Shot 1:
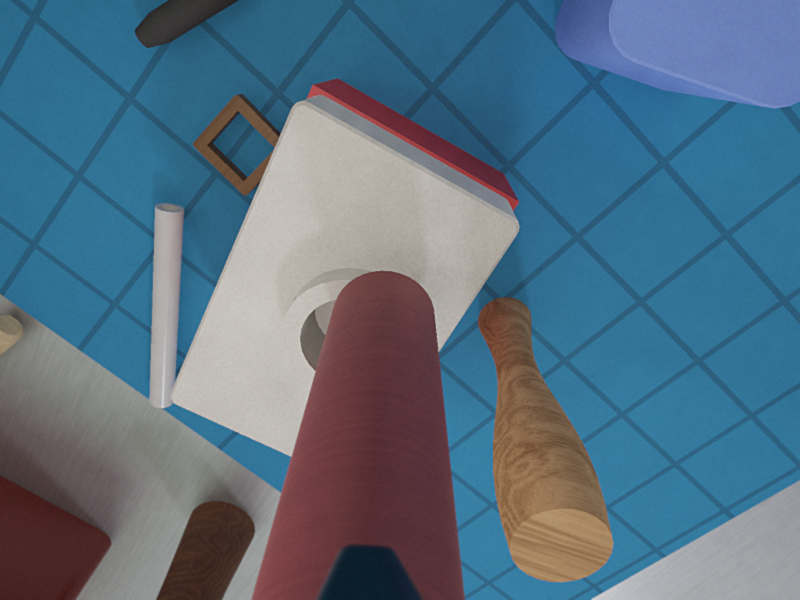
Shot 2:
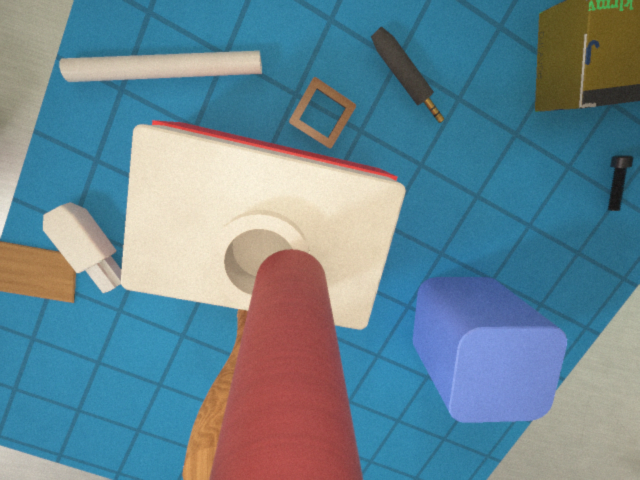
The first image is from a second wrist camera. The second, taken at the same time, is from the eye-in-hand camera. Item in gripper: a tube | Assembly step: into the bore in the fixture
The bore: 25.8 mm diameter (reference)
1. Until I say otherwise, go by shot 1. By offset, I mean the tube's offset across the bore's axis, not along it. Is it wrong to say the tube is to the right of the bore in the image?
No
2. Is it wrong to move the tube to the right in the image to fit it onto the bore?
Yes
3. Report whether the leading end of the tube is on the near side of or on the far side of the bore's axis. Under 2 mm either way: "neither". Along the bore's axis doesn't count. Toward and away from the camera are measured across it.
Near side
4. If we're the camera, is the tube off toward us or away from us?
toward us
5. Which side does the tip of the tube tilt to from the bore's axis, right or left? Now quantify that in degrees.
3 deg left
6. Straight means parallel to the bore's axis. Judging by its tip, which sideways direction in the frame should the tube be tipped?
Right
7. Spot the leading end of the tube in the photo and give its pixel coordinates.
[383, 318]
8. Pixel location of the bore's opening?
[348, 343]
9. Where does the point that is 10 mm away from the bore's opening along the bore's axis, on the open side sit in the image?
[342, 363]
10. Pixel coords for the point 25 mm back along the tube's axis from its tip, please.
[379, 372]
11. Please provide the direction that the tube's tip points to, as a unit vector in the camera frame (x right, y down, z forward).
[0.01, -0.42, 0.91]
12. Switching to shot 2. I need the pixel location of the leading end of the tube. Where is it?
[291, 282]
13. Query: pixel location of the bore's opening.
[260, 263]
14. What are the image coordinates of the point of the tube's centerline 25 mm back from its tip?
[290, 317]
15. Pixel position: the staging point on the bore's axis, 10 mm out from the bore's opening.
[257, 273]
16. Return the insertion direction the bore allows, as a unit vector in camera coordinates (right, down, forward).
[-0.07, -0.29, 0.95]
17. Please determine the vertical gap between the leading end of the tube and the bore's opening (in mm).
2.0
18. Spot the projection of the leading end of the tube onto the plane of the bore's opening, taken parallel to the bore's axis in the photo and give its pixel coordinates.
[291, 279]
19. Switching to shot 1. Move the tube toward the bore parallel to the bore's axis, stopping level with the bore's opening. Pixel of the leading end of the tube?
[384, 314]
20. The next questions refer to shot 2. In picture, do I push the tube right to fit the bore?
No
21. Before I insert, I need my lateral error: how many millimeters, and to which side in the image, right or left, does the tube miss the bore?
12.0 mm, right
